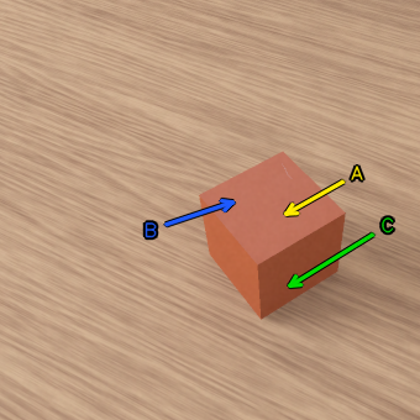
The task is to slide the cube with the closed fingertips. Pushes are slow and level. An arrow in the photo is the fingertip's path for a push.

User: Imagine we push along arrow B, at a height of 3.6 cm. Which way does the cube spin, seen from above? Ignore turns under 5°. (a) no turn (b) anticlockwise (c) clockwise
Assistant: c

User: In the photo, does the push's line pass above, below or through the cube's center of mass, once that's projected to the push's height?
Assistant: Above it

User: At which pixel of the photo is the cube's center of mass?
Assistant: (272, 235)

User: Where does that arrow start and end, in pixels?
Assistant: From (166, 224) to (232, 202)
